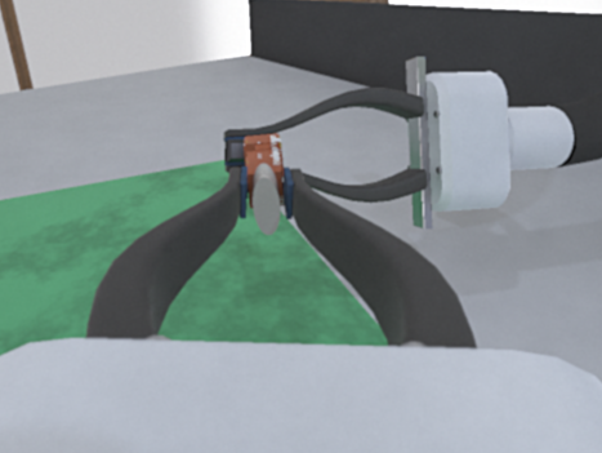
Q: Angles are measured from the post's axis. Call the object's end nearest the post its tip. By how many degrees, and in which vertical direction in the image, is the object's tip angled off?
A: 15° up
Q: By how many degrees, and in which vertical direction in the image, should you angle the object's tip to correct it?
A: 15° down
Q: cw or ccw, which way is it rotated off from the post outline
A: ccw
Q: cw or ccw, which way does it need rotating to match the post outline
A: cw
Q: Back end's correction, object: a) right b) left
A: a
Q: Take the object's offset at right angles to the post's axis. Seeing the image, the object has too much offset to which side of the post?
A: The right
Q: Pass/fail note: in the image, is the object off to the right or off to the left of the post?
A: Off to the right
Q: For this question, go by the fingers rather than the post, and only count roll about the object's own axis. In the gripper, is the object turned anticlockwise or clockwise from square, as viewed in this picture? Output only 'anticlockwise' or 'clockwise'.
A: anticlockwise
